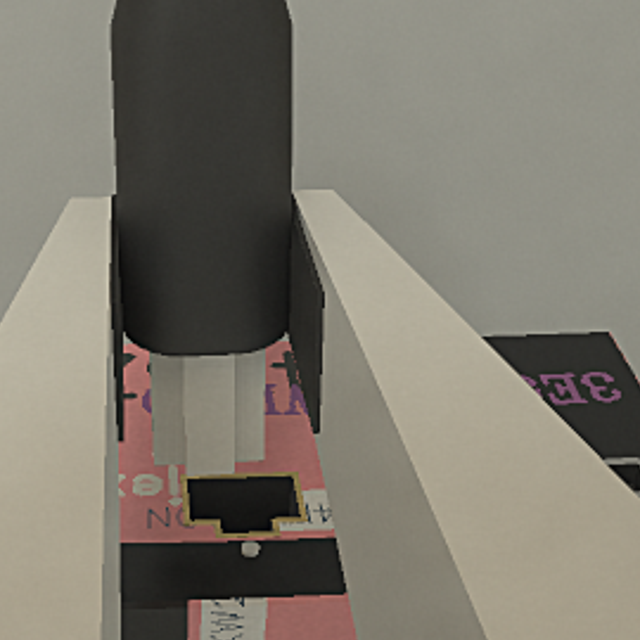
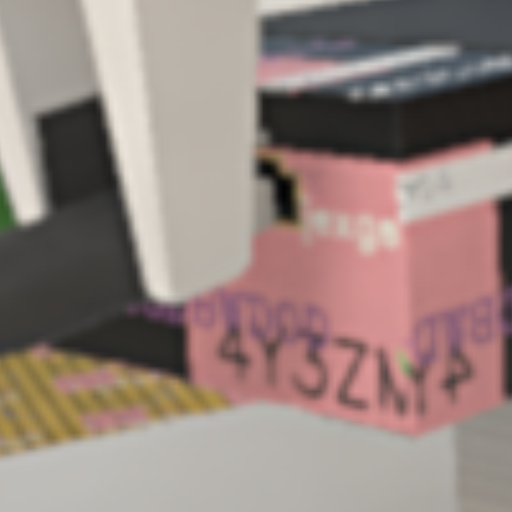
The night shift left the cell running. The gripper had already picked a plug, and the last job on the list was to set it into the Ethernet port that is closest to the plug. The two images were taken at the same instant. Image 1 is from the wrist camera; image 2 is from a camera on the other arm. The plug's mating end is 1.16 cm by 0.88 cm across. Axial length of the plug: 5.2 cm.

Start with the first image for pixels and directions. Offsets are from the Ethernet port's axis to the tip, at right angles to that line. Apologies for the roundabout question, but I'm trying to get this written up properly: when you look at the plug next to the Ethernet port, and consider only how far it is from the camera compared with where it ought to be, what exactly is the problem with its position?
It's too close to the camera

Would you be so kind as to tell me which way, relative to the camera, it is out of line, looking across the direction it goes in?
Toward the camera

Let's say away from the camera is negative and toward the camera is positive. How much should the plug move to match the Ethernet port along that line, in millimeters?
-2.4 mm

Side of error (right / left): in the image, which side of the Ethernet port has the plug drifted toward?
Left

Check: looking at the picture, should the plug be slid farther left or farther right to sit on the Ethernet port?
Farther right

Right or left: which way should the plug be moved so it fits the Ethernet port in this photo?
right

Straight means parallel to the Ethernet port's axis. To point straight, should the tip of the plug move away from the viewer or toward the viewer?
away

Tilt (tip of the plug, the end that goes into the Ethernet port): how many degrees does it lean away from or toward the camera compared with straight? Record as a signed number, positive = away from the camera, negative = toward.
-5°

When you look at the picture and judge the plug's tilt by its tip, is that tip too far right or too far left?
The tip is too far right.
